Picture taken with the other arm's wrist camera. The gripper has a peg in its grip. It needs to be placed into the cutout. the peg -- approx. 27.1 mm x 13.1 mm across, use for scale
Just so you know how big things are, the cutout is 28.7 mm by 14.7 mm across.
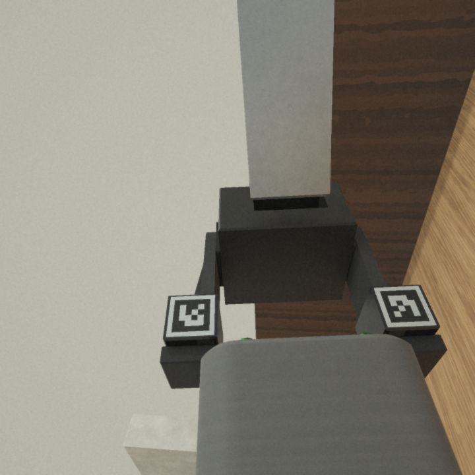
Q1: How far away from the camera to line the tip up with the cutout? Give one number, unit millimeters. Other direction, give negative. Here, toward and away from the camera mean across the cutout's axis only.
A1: 11.6
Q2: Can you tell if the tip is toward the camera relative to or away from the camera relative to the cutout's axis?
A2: Toward
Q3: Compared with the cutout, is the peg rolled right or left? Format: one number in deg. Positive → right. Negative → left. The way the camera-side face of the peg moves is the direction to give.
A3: -5.0
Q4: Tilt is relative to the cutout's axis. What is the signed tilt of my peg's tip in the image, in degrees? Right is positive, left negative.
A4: 4.5°
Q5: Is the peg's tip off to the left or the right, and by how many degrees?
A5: The right, 4.5°
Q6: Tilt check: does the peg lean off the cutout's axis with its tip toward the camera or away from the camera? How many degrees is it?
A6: Toward, 14.9°
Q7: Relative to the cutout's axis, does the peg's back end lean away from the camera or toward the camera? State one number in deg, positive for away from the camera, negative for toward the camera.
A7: 14.9
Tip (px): (288, 193)
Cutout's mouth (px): (288, 198)
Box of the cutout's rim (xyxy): [252, 187, 328, 210]
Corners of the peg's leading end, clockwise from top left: (255, 191), (321, 187), (325, 196), (254, 200)
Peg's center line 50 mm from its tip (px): (285, 36)
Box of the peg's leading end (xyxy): [254, 187, 325, 200]
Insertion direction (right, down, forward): [0.04, 0.78, 0.63]
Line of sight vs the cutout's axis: 57.1°
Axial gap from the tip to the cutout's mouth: 9.8 mm
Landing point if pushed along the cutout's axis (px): (287, 215)
